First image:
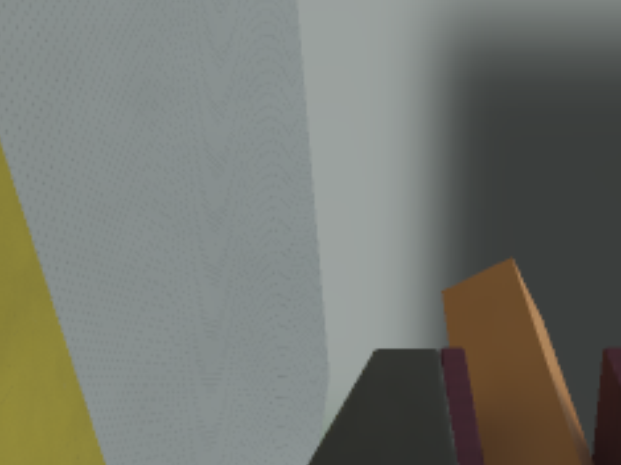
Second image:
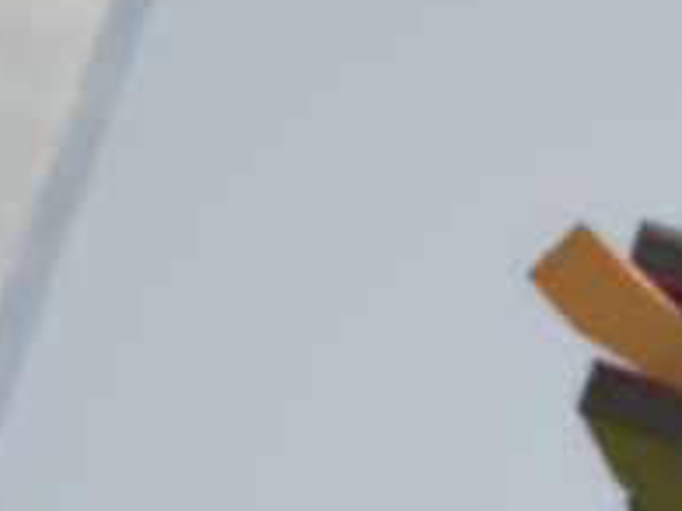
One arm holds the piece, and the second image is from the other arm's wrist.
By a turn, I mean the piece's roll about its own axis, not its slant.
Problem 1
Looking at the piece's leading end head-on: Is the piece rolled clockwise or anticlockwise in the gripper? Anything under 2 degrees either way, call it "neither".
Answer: clockwise
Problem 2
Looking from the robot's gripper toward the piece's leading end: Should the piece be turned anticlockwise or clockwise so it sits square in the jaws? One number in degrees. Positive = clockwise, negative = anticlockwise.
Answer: +27.5
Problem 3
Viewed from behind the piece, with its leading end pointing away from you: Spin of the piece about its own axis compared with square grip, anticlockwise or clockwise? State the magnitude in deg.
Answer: 27.5 degrees anticlockwise
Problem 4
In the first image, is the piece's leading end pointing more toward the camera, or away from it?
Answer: away
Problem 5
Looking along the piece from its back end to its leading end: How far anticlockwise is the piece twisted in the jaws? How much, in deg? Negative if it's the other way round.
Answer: +27.5
